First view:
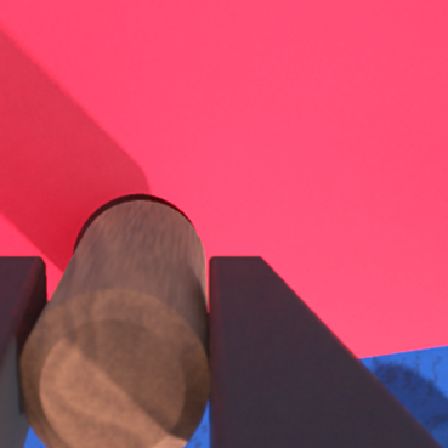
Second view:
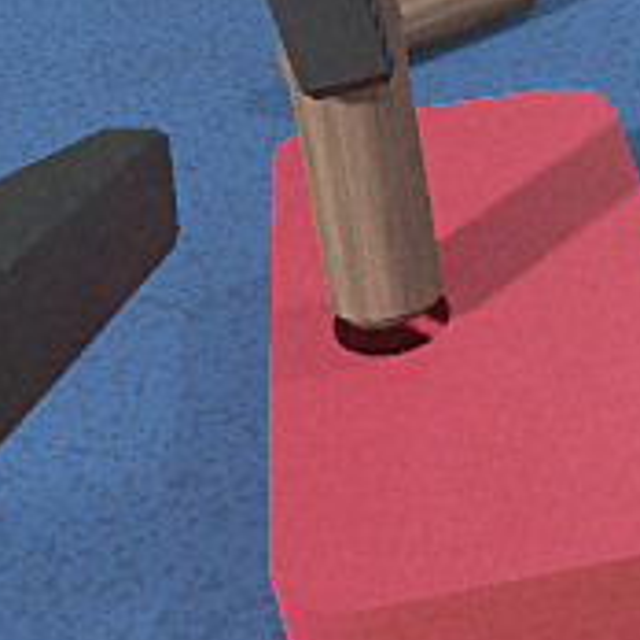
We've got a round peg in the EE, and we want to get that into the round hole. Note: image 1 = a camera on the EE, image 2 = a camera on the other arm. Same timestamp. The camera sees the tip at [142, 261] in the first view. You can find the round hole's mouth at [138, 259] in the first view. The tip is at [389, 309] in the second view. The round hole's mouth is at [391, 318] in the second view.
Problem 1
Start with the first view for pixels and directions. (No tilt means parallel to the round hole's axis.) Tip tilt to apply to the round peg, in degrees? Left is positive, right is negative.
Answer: +15°
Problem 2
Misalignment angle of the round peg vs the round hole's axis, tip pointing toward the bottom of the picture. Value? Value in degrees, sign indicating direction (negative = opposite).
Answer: -1
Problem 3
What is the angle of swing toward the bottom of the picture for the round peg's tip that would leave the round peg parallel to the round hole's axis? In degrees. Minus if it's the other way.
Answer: 1
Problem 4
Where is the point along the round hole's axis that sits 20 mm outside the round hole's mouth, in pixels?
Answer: [178, 287]
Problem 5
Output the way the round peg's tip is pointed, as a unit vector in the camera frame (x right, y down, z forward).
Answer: [0.00, -0.19, 0.98]
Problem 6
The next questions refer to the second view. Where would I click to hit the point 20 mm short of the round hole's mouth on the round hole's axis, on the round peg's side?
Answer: [368, 197]
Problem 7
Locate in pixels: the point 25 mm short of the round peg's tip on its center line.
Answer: [359, 135]
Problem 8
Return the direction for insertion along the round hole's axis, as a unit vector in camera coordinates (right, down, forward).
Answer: [0.05, 0.84, 0.54]
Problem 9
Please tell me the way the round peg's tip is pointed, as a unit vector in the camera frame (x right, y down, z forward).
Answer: [0.10, 0.95, 0.31]
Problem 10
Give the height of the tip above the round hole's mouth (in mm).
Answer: 1.6 mm
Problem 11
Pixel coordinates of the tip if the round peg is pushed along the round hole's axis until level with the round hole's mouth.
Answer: [391, 319]
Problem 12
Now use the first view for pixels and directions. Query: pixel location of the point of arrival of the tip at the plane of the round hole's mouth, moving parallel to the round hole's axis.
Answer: [139, 259]
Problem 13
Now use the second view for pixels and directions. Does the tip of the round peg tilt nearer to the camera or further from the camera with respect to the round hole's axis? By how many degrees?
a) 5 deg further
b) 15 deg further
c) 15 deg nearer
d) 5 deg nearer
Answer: c
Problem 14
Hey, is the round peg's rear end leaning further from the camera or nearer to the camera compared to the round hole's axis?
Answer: Further
